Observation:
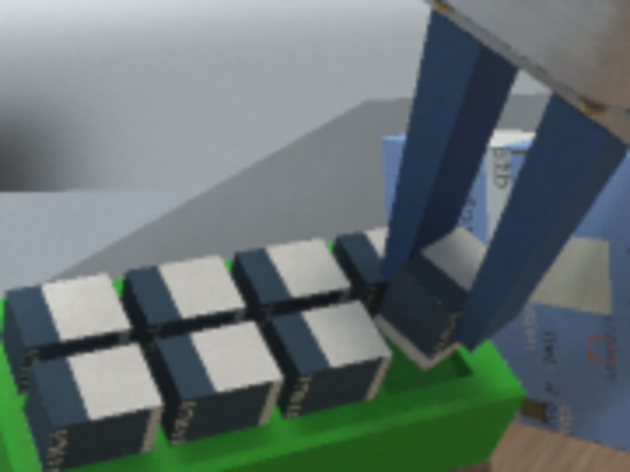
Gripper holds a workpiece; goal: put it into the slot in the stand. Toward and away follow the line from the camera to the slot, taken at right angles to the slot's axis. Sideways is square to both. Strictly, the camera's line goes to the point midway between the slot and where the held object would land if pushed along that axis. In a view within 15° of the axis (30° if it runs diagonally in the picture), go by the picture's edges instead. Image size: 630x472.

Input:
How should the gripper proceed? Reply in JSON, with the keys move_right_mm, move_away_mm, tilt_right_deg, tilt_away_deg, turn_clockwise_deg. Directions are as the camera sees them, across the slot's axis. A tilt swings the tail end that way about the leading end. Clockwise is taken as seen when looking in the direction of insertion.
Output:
{"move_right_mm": -0.2, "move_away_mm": -0.2, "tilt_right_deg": 0, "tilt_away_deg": 0, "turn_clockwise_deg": 20}
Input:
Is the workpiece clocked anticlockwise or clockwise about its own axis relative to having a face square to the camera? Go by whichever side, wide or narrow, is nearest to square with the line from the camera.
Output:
clockwise
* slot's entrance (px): [414, 356]
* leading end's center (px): [430, 325]
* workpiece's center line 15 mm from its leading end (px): [450, 283]
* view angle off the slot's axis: 44°
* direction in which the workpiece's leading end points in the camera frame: [-0.19, 0.75, 0.63]
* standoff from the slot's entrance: 11.3 mm
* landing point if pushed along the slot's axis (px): [415, 356]
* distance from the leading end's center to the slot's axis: 0.3 mm
